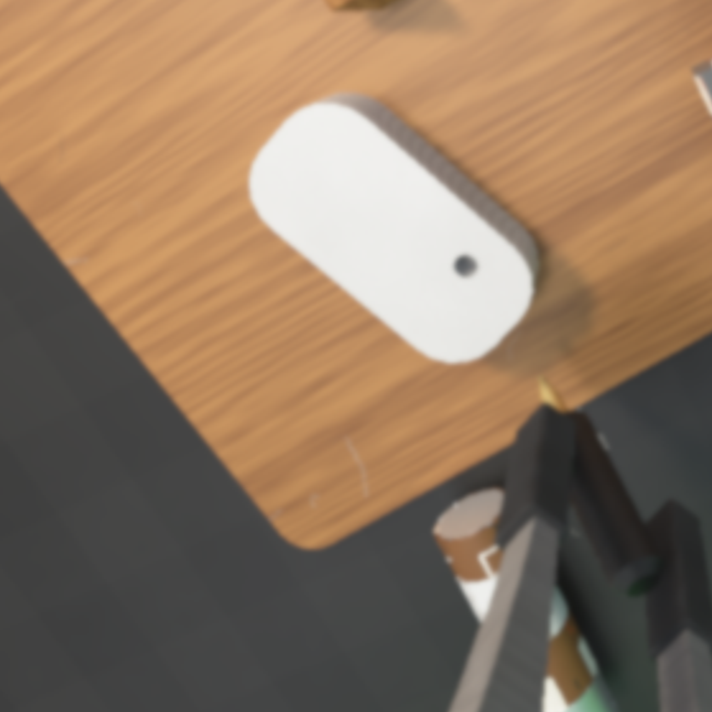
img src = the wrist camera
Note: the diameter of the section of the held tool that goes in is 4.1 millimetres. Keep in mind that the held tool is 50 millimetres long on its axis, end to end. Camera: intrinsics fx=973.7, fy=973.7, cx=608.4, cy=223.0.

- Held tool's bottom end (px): [539, 375]
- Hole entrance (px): [465, 266]
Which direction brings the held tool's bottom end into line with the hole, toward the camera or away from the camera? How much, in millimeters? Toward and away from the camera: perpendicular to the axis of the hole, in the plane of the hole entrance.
Toward, 17.2 mm
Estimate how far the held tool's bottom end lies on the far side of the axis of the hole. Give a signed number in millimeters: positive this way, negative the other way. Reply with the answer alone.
17.2
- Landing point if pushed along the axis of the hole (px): [540, 372]
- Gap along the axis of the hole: 1.8 mm
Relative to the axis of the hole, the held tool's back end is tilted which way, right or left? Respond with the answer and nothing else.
Right
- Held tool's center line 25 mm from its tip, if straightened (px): [528, 434]
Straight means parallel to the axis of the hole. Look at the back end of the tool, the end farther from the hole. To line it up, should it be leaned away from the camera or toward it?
Toward it
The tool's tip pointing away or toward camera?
toward
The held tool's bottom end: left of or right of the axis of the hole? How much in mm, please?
Right, 20.9 mm
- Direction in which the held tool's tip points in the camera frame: [-0.40, -0.59, 0.71]
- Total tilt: 34°
